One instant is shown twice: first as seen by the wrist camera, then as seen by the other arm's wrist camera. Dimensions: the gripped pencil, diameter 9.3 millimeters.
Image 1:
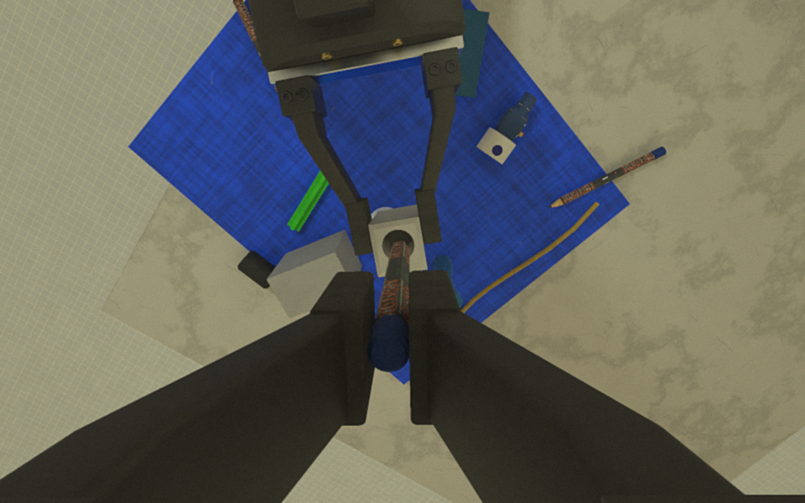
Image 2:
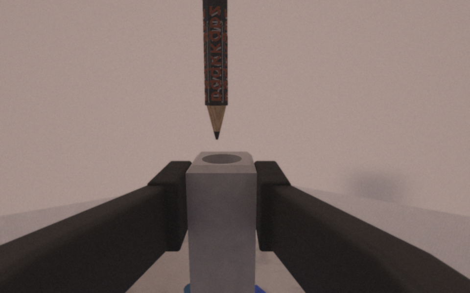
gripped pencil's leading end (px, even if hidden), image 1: (400, 243)
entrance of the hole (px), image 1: (398, 245)
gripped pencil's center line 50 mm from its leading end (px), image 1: (397, 267)
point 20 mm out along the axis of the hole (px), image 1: (397, 253)
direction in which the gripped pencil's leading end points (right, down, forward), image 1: [0.02, -0.21, 0.98]
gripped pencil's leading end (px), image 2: (216, 139)
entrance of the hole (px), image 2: (221, 158)
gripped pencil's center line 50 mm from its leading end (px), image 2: (215, 9)
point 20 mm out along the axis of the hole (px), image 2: (221, 112)
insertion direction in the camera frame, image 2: [0.00, 0.98, 0.20]
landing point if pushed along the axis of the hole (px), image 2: (217, 159)
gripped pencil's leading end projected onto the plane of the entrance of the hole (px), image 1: (401, 240)

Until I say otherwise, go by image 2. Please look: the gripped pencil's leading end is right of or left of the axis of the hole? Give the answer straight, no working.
left

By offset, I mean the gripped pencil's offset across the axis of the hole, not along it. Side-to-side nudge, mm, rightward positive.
2 mm

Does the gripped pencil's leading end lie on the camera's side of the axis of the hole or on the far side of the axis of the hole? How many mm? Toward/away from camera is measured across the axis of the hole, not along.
camera's side, 2 mm

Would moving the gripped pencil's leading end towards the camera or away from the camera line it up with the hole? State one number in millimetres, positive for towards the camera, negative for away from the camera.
-2

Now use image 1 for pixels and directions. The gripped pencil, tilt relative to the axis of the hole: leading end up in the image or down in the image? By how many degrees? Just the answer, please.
0°

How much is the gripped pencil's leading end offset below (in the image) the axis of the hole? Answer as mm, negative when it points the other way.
-3

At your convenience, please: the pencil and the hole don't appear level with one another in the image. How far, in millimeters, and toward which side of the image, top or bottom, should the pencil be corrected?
Toward the bottom, 3 mm
